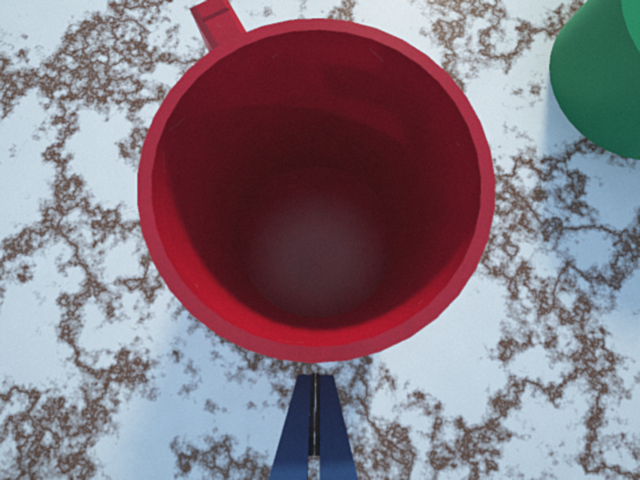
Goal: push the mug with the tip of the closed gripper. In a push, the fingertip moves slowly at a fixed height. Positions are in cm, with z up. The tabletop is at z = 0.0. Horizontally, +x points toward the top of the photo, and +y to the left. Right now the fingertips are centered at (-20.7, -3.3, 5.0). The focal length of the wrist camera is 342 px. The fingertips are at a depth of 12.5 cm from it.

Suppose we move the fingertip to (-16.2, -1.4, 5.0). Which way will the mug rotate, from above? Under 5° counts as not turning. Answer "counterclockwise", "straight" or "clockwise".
clockwise

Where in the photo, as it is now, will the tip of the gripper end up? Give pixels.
(267, 258)

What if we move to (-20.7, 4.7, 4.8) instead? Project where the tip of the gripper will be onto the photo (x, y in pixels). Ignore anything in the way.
(97, 380)

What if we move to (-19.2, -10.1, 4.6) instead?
(493, 337)

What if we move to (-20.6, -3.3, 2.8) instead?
(315, 363)

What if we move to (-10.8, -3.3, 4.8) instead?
(316, 127)

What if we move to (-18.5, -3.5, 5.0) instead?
(320, 318)

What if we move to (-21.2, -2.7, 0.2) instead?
(304, 367)

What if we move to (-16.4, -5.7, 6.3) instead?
(384, 259)

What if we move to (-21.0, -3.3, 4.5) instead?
(315, 384)
